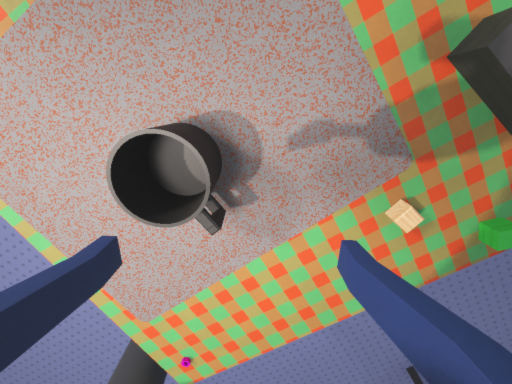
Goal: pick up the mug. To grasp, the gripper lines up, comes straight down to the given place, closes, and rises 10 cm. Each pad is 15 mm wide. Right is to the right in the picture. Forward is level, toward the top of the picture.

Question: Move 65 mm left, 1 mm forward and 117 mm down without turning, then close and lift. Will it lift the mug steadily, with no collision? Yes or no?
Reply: Yes

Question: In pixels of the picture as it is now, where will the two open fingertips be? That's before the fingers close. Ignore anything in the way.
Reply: [117, 178] and [227, 180]

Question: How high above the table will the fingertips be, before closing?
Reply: 53 mm

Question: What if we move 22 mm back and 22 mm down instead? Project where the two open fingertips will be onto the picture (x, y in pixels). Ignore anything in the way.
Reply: [147, 262] and [322, 265]

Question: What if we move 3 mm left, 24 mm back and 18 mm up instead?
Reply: [100, 322] and [339, 325]
